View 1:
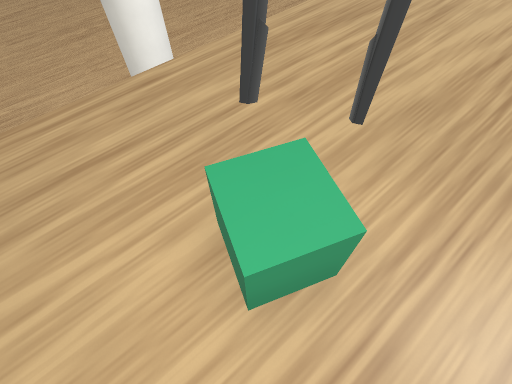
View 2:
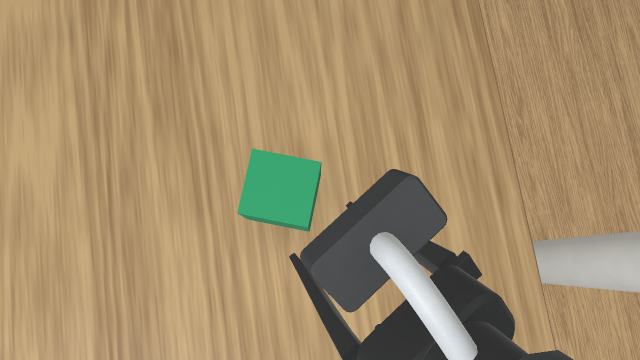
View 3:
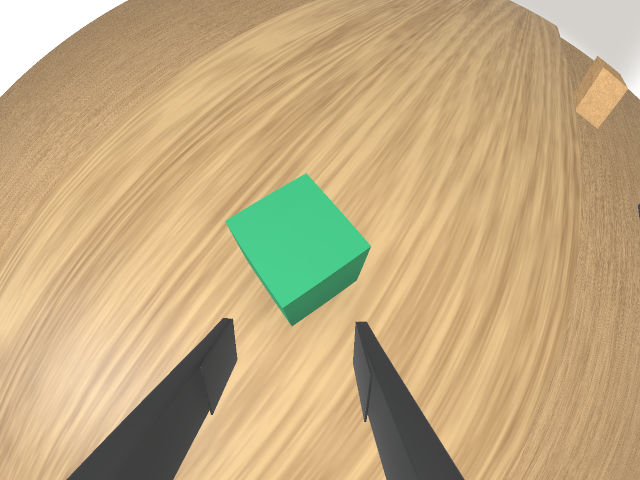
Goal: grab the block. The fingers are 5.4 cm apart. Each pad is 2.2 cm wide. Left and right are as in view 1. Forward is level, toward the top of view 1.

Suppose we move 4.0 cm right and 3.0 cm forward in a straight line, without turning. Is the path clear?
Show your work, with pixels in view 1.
Path of the gripper's tip: [300, 111] to [362, 78]
Height above the table: 5.9 cm to 5.9 cm
Nothing is in the way.
Answer: Yes
